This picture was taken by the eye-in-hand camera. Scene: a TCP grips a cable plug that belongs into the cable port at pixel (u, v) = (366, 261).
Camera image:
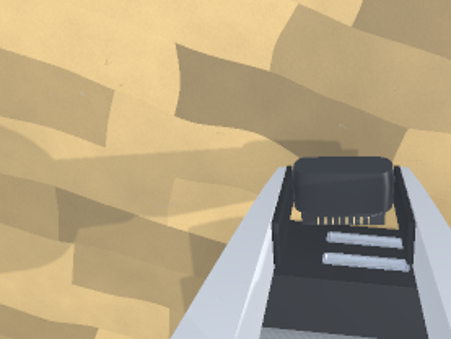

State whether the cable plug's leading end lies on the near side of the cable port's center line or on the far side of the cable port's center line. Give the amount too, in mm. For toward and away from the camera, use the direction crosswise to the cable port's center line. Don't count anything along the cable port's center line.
far side, 1.6 mm
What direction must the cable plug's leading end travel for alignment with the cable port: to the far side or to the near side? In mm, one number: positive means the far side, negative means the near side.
-1.6
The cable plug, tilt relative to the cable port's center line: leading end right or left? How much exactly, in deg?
right, 2.4 degrees
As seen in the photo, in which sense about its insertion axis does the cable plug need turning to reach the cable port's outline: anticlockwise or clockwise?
clockwise
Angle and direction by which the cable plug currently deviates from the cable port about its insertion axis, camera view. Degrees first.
5.1° counterclockwise
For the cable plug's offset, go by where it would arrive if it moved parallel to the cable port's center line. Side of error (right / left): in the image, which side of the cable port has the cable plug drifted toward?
Left
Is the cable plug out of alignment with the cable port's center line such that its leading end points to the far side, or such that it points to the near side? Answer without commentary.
far side
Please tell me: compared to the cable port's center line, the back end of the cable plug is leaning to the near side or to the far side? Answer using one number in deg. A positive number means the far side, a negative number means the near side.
-9.4
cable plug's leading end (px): (343, 221)
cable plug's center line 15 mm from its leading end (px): (343, 190)
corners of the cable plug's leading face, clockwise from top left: (302, 217), (384, 217), (384, 225), (302, 225)
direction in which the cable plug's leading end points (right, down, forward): [0.01, 0.78, 0.63]
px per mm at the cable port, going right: 2.6
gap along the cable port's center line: 16.7 mm
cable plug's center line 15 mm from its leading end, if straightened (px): (345, 186)
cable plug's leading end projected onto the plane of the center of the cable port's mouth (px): (341, 257)
